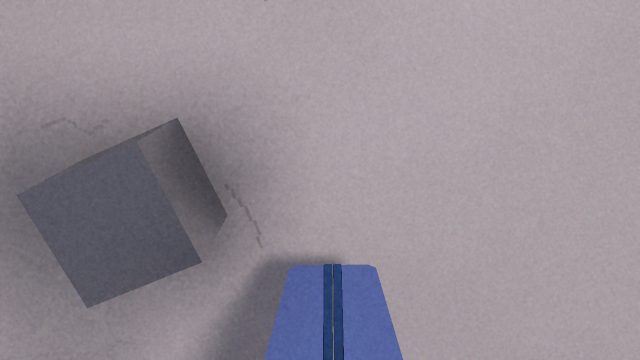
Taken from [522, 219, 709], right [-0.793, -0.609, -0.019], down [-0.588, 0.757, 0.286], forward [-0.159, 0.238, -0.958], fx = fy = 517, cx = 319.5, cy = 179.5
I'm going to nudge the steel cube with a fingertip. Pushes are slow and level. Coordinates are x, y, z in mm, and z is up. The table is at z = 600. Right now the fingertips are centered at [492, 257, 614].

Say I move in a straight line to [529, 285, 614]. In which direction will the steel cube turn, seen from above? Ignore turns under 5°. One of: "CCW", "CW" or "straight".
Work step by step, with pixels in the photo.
The push goes from [332, 273] to [103, 272].
In the photo, it goes mostly left.
The center of mass is at [135, 206]. Projected to the push's height, it's at [131, 210].
The push's line passes below the center of mass.
Pushing left, below the center of mass, turns it clockwise.
Answer: CW

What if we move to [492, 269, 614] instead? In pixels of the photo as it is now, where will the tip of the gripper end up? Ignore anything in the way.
[296, 315]
